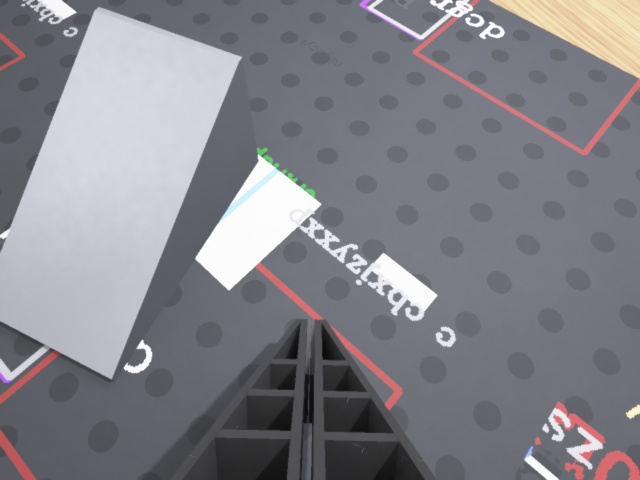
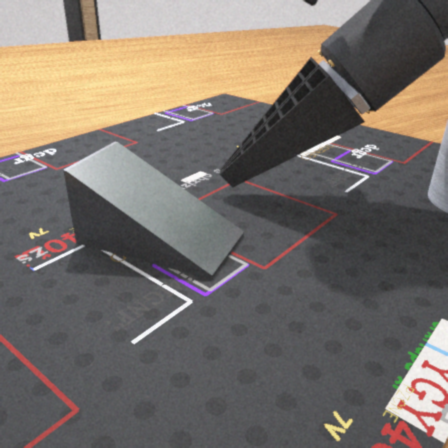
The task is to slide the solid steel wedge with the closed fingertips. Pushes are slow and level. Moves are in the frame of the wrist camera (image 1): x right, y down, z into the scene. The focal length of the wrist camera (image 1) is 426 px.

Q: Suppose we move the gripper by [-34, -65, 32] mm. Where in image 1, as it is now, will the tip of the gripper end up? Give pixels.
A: [219, 142]

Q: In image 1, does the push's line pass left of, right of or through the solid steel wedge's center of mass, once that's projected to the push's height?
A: Right of it

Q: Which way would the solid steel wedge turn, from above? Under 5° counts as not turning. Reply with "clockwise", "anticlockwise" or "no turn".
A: anticlockwise

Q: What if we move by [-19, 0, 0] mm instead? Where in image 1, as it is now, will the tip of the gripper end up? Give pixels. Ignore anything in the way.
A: [246, 341]

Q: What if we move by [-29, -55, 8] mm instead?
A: [217, 156]

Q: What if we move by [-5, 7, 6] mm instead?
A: [295, 359]

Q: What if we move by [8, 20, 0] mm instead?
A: [339, 409]
